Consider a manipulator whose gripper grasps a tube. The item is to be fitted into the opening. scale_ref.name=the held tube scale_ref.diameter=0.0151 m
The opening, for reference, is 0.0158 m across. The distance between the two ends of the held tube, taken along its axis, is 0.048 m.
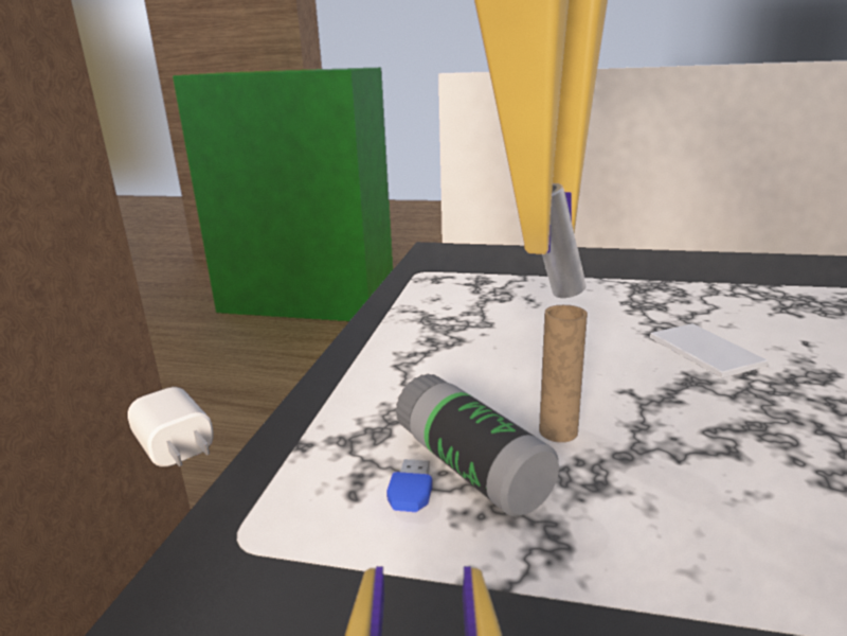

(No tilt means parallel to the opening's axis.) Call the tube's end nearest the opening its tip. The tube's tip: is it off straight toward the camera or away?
Away, by 10°.
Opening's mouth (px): (565, 312)
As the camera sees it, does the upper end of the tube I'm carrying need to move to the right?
Yes
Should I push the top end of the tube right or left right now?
Right
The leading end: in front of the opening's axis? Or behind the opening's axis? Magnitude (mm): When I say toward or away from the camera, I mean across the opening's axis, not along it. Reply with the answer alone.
In front, 2 mm
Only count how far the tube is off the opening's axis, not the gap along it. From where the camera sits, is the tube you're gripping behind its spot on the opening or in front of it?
In front
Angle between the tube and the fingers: 16°
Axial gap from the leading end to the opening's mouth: 12 mm
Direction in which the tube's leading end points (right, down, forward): [0.32, 0.83, 0.46]
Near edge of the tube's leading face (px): (569, 297)
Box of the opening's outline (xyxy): [548, 305, 583, 319]
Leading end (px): (569, 289)
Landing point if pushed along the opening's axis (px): (567, 314)
